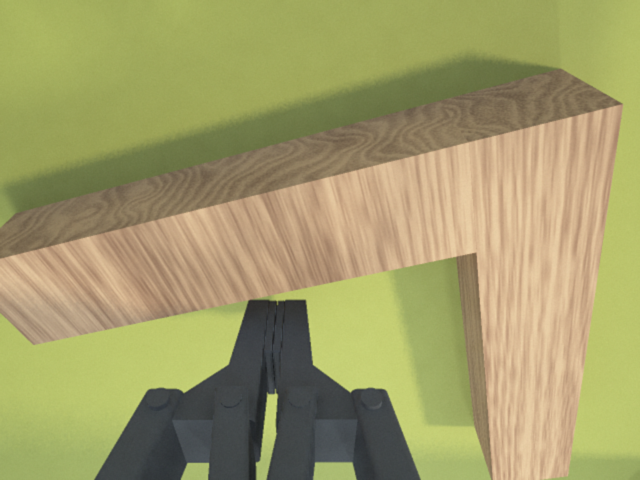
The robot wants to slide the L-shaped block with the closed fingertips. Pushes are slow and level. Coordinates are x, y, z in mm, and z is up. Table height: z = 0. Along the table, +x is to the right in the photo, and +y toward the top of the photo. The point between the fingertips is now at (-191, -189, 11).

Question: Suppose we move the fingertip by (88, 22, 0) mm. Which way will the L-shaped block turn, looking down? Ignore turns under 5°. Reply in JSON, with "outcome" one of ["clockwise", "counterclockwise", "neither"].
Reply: {"outcome": "neither"}
